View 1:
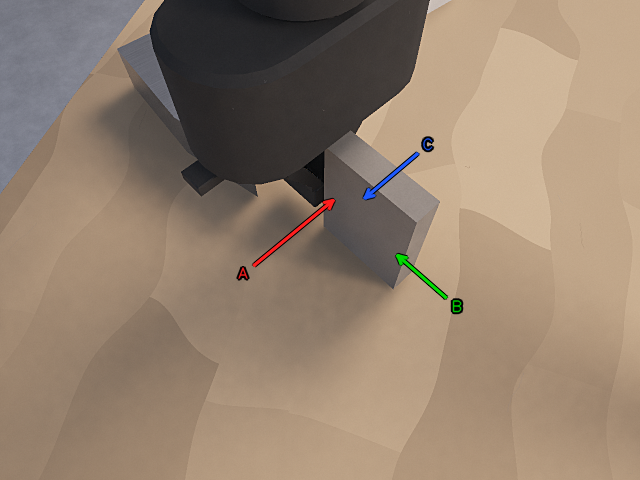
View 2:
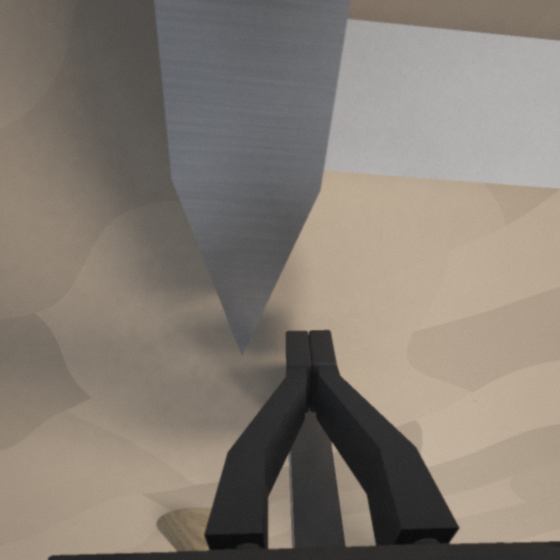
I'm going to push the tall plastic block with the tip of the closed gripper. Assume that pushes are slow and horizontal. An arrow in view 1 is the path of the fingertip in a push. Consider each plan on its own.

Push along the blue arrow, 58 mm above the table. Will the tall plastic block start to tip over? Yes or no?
Yes

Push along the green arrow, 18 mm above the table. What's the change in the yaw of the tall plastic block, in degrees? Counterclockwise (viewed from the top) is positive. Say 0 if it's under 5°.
0
